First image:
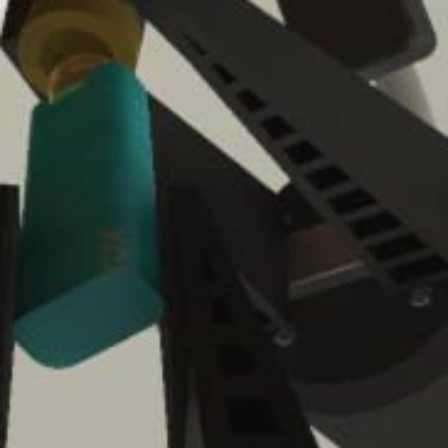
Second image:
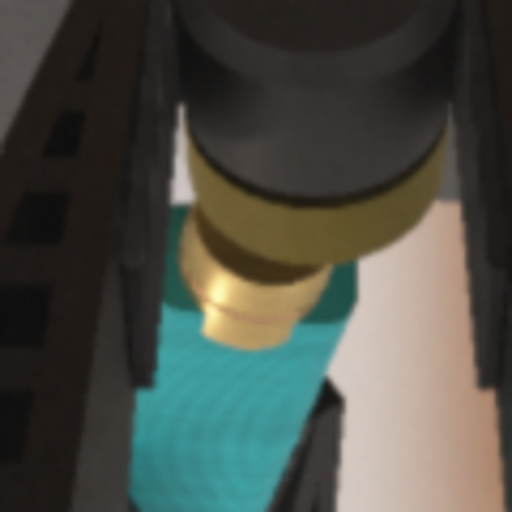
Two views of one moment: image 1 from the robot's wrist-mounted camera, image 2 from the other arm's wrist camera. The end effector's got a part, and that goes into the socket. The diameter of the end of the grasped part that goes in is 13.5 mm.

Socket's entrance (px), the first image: (75, 59)
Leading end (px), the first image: (88, 85)
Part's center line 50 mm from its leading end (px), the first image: (87, 294)
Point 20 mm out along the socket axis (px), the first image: (53, 136)
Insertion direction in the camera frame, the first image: [0.18, -0.65, 0.74]
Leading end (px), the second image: (267, 221)
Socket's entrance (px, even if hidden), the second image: (315, 153)
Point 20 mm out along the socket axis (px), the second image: (315, 286)
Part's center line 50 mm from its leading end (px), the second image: (170, 489)
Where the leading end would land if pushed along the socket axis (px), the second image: (265, 160)
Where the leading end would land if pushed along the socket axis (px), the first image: (96, 53)

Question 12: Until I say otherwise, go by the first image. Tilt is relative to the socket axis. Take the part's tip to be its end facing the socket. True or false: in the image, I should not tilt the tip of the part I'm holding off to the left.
True

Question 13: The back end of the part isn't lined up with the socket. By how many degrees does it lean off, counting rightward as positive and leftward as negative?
+8°

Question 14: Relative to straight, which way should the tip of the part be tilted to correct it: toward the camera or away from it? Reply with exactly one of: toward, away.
toward

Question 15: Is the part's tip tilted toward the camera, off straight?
No.

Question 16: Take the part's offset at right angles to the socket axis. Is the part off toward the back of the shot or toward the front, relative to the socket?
Toward the front

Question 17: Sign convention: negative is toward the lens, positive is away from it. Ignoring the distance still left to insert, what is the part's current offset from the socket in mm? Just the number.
-3
